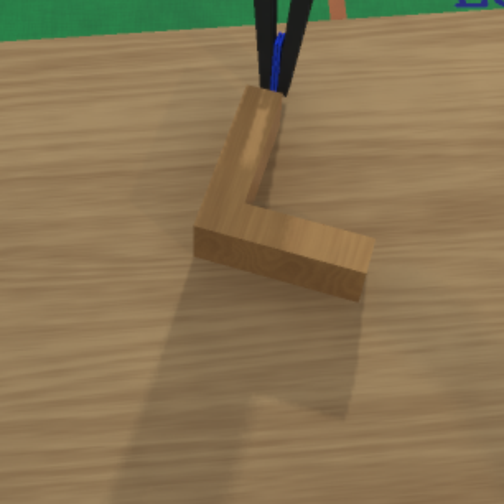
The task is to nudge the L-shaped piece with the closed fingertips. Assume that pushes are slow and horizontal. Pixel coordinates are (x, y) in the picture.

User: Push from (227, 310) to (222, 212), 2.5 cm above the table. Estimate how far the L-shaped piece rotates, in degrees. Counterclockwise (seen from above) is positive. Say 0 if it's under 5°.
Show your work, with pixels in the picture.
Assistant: In the picture, it goes mostly up.
The center of mass is at (264, 206). Projected to the push's height, it's at (265, 195).
The push's line passes left of the center of mass.
Pushing up, left of the center of mass, turns it clockwise.
Answer: -11
